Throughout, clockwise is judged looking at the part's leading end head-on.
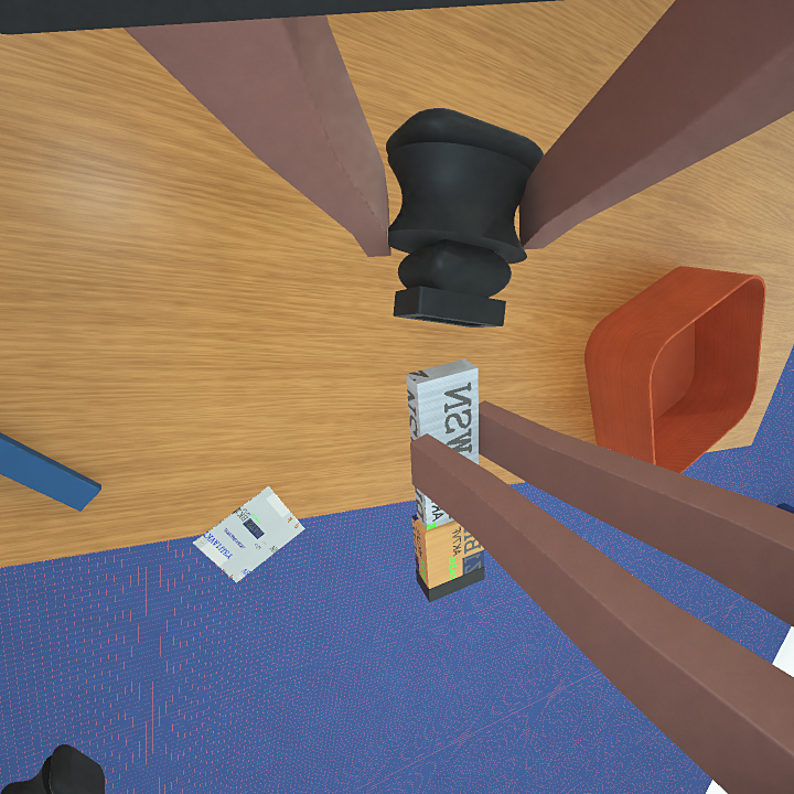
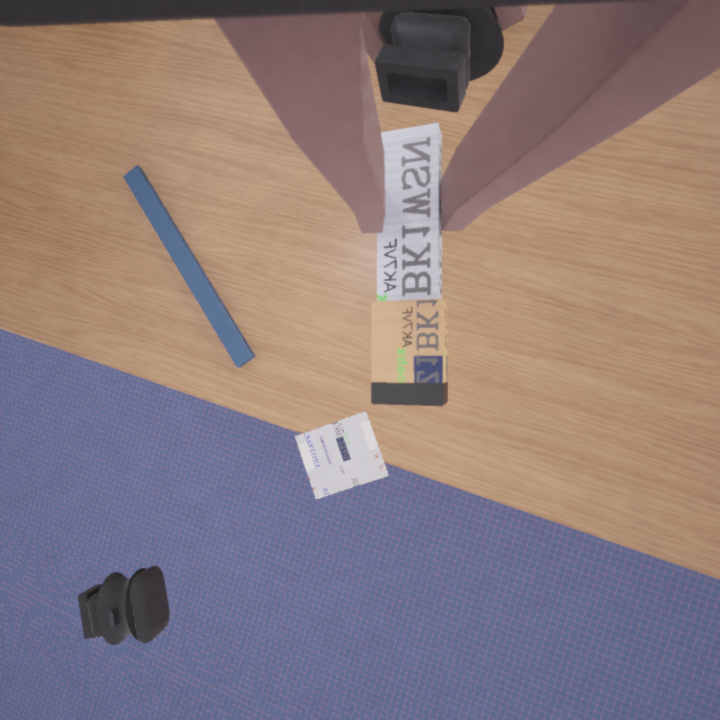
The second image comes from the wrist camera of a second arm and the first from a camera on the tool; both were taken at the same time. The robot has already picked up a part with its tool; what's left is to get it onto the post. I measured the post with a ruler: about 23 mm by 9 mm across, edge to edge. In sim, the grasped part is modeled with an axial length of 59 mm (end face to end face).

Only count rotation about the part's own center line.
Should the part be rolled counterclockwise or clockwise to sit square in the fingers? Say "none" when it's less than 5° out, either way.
counterclockwise
